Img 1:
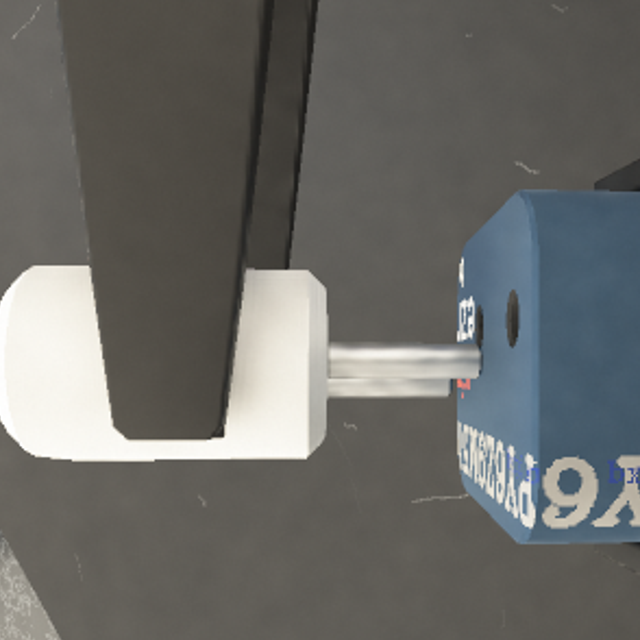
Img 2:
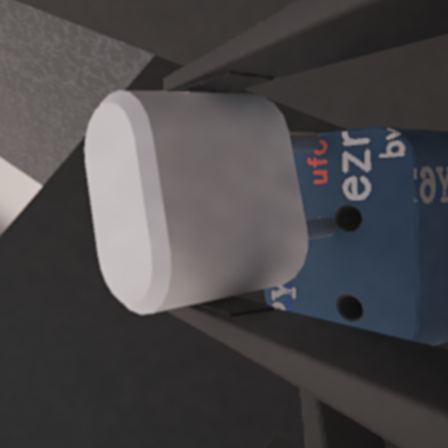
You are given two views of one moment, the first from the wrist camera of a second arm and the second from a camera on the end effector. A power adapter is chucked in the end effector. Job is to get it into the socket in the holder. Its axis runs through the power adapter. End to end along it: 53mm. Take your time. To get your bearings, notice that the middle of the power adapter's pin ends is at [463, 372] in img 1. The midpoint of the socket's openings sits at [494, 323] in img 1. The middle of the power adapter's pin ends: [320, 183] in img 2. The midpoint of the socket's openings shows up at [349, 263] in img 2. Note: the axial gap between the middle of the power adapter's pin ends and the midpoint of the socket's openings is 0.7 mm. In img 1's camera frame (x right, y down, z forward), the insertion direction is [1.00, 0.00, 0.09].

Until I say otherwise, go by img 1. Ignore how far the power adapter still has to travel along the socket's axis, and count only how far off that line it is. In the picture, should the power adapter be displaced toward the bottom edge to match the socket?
No

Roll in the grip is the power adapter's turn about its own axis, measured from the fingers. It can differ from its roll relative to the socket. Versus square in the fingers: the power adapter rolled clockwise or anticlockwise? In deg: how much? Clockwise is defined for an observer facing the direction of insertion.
9 degrees anticlockwise

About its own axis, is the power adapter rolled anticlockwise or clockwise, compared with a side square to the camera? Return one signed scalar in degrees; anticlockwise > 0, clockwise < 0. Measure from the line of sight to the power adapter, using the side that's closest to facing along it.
8

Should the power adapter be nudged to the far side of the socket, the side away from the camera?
No

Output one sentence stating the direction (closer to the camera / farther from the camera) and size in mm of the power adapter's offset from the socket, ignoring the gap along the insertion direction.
The power adapter is 16.9 mm farther from the camera.

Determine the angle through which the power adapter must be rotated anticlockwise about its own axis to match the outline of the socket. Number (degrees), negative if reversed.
-9

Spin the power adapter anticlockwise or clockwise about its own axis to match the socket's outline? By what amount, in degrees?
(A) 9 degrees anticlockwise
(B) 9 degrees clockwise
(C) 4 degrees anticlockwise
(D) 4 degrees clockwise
B

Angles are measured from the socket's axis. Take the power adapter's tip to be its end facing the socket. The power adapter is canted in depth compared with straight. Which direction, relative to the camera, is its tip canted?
Away from the camera

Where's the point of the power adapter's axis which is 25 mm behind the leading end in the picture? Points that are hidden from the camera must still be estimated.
[275, 372]

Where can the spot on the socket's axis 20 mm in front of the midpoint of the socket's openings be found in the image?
[315, 323]

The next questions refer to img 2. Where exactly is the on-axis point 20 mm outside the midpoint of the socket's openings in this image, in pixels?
[281, 271]

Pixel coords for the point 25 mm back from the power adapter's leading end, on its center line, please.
[235, 191]

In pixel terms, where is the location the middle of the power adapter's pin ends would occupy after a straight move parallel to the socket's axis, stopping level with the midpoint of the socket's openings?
[323, 183]

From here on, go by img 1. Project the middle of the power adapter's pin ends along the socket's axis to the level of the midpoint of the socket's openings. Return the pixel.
[469, 372]

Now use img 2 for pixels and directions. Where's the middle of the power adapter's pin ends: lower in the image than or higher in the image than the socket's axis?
higher

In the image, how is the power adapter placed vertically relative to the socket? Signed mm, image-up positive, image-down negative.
+17.5 mm
